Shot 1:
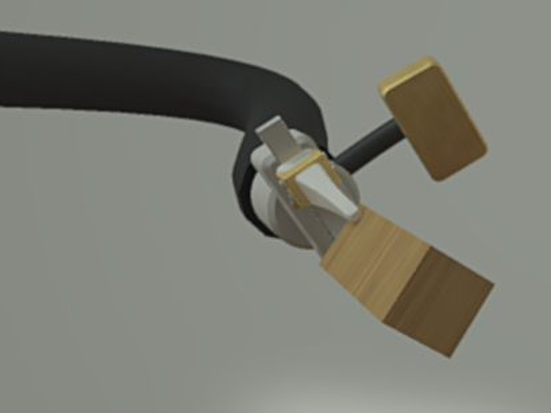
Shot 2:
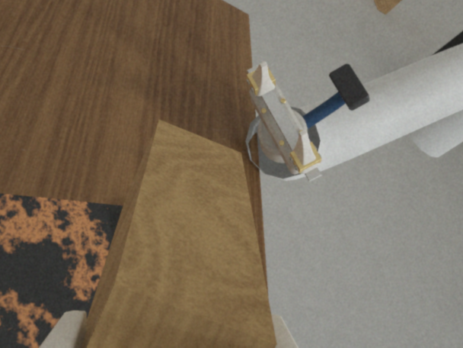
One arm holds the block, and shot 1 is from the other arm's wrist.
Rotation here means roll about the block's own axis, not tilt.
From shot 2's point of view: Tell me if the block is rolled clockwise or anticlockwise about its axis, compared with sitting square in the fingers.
Clockwise
